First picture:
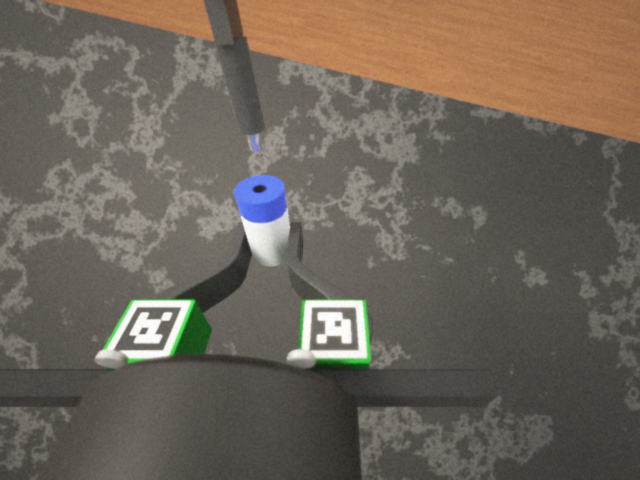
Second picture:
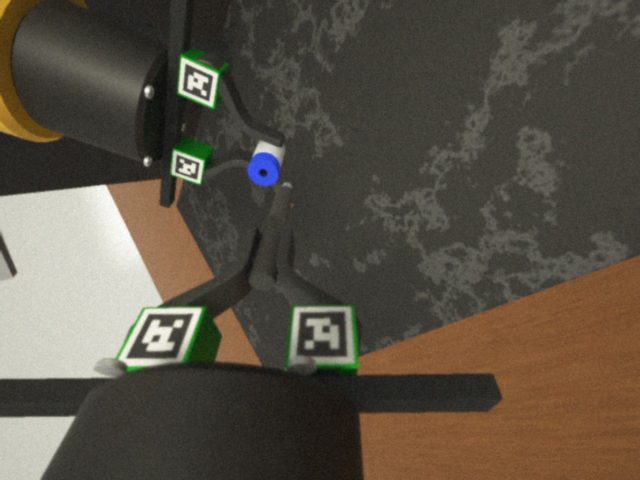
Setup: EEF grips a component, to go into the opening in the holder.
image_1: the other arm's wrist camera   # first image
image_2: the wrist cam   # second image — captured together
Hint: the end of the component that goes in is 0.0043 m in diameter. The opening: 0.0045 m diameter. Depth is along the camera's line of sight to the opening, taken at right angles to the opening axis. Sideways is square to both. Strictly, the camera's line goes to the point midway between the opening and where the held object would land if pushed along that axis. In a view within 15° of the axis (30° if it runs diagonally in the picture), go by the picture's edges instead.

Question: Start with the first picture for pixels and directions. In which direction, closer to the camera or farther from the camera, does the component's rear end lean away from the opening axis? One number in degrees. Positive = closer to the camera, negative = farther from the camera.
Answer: 1

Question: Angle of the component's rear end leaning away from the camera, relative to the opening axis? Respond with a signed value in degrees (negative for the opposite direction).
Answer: -1

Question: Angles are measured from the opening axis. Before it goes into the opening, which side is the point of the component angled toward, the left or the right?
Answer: It's angled toward the right.

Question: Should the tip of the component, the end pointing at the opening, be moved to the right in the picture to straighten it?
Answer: No

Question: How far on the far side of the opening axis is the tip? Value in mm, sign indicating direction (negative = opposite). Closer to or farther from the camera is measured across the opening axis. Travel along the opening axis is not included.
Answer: 12.9

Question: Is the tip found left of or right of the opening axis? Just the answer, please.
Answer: Right

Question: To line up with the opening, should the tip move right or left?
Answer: Left
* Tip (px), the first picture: x=257, y=148
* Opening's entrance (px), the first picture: x=259, y=188
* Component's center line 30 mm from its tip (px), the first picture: x=230, y=38
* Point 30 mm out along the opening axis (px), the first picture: x=236, y=83
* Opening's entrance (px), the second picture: x=263, y=172
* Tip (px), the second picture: x=287, y=186
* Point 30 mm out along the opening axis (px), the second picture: x=250, y=208
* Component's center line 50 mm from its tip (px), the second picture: x=269, y=255
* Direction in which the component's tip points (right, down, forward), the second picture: [0.01, -0.64, 0.77]
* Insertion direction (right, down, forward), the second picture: [0.00, -0.67, 0.74]
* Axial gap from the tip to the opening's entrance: 6.6 mm
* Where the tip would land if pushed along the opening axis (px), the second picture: x=288, y=179
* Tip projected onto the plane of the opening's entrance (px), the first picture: x=260, y=167

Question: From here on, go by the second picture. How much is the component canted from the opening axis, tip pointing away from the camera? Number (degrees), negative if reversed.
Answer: 2

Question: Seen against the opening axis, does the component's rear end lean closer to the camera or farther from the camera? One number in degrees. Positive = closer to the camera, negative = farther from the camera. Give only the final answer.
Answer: 2
